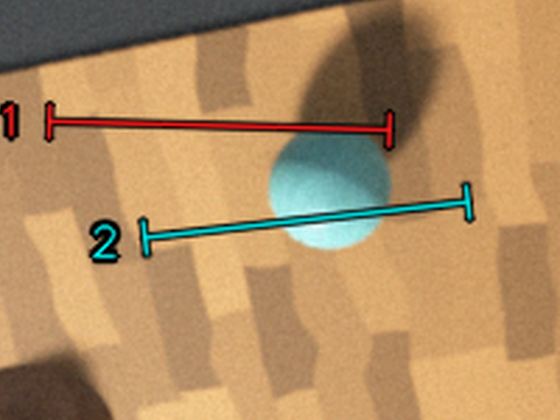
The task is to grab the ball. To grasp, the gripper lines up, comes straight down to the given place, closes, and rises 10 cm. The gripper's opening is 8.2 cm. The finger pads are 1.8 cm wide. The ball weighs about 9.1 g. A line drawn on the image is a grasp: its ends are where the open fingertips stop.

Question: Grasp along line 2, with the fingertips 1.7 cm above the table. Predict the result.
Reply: It's held firmly, and lifts cleanly.
